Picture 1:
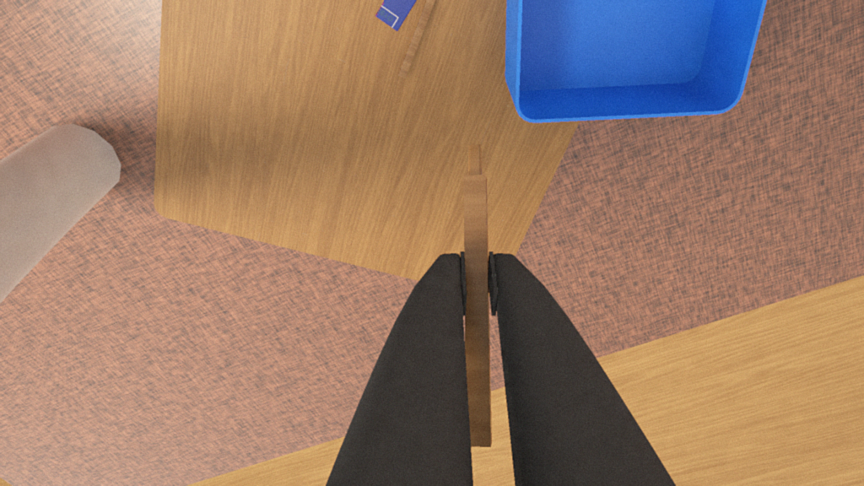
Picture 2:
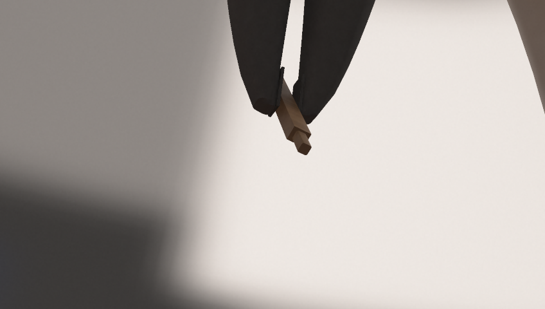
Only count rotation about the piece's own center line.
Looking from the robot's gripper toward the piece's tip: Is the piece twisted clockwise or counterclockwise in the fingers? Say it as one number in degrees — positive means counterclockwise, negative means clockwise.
9.1
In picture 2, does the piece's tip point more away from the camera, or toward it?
toward
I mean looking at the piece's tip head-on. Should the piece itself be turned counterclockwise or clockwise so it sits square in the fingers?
counterclockwise
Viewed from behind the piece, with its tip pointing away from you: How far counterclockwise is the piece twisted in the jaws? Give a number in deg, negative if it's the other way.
9.1
